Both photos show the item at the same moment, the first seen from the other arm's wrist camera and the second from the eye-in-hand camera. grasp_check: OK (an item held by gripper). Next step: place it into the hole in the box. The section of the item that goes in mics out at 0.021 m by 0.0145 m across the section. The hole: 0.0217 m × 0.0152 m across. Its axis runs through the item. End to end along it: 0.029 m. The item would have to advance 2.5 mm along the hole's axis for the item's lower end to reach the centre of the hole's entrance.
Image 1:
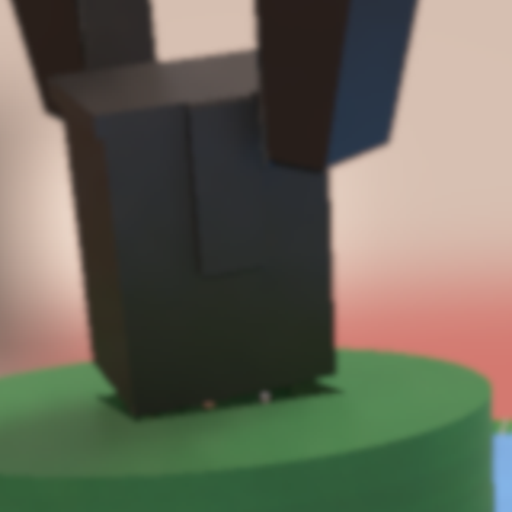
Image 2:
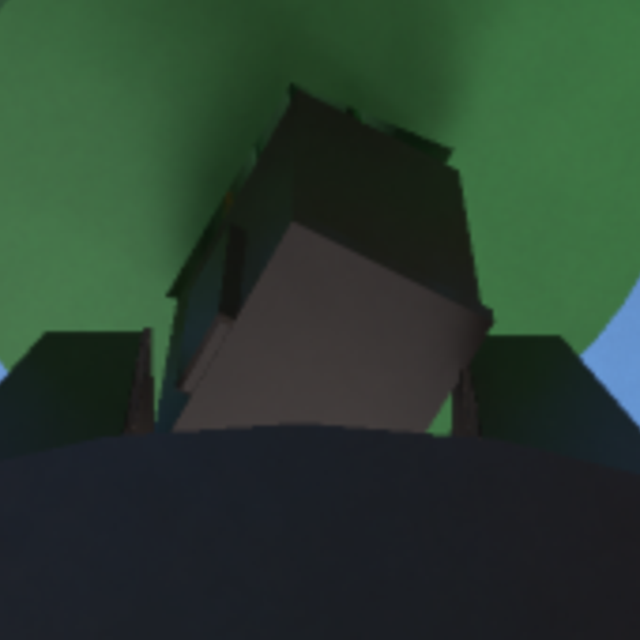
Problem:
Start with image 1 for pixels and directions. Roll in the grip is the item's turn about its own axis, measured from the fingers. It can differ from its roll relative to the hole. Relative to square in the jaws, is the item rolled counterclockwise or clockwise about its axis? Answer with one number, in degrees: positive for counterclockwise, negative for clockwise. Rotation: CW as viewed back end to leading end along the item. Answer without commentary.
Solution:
-27.6
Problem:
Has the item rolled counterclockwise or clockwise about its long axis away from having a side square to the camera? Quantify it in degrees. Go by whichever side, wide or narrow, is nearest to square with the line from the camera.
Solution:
counterclockwise, 18.2 deg
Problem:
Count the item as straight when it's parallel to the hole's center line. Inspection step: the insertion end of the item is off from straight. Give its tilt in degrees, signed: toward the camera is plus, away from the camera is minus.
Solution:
-14.0°
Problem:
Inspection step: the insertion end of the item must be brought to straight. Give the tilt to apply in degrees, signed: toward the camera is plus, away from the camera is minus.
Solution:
14.0°
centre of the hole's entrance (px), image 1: (217, 394)
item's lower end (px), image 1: (212, 370)
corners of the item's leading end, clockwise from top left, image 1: (91, 364), (282, 326), (337, 376), (134, 420)
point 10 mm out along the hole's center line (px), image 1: (209, 294)
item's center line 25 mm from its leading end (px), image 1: (193, 121)
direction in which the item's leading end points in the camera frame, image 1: [0.04, 0.85, 0.52]
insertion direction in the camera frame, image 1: [0.06, 0.95, 0.30]
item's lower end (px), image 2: (316, 236)
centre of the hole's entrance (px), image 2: (309, 223)
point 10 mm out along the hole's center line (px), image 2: (329, 293)
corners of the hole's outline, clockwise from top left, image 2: (291, 82), (454, 149), (325, 353), (165, 296)
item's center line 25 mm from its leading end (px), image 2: (313, 381)
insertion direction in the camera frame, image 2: [-0.17, -0.47, 0.87]
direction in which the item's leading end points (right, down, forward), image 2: [0.00, -0.31, 0.95]
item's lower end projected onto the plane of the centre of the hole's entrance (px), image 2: (311, 220)
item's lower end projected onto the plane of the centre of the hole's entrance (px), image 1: (214, 394)
